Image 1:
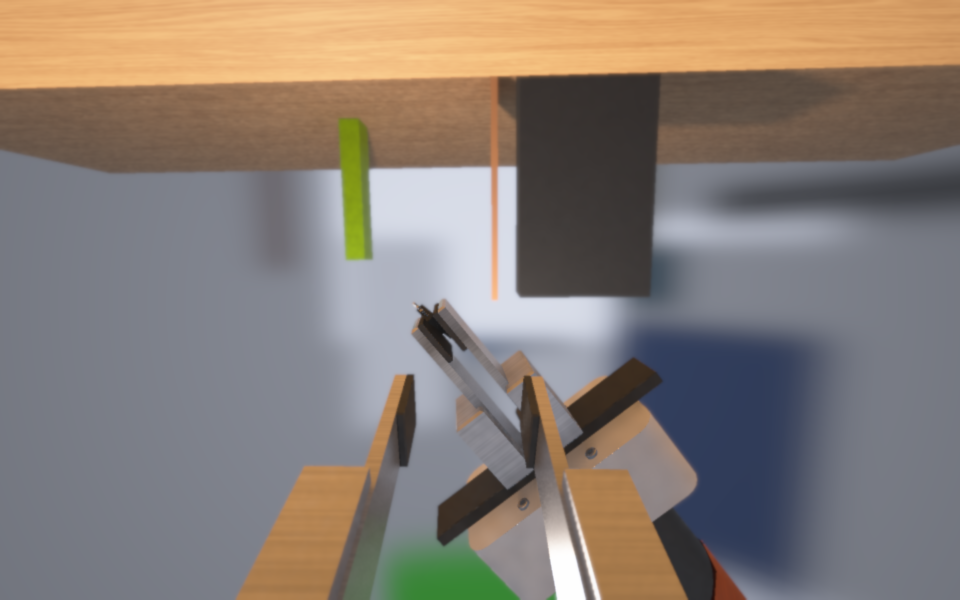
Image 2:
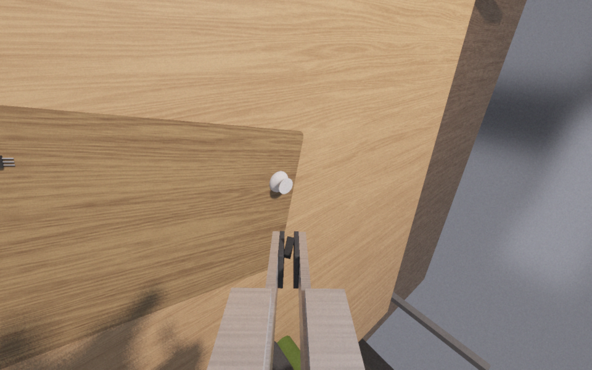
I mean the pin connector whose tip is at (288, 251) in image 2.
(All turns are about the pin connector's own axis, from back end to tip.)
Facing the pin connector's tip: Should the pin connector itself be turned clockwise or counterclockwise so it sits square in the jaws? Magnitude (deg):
Clockwise, 12°
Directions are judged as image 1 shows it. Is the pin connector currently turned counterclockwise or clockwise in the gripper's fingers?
Counterclockwise
